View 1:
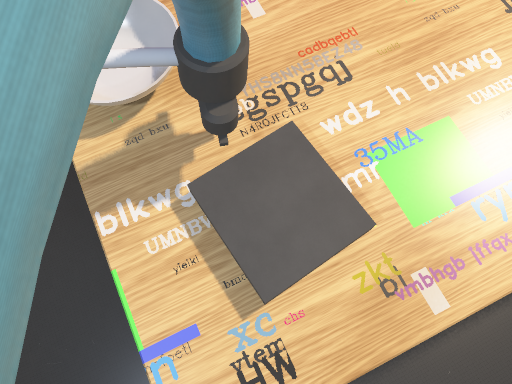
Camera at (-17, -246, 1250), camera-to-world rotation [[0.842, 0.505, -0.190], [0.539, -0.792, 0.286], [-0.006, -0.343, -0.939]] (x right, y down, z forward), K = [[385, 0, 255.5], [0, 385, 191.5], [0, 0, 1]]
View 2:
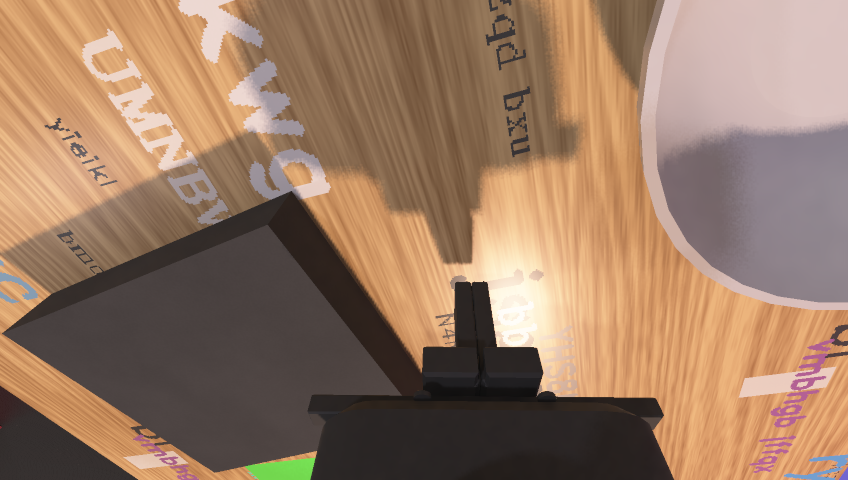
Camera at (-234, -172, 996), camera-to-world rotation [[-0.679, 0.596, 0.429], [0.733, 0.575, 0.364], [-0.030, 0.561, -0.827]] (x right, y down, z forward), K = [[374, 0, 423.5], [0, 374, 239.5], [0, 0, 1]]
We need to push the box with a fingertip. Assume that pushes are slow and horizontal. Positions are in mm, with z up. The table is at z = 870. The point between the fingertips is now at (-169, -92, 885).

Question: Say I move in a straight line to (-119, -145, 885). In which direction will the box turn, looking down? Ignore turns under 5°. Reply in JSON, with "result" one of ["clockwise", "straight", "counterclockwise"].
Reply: {"result": "counterclockwise"}

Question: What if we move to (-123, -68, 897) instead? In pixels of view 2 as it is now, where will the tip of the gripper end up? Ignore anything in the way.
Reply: (432, 397)

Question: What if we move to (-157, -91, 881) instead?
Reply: (450, 306)
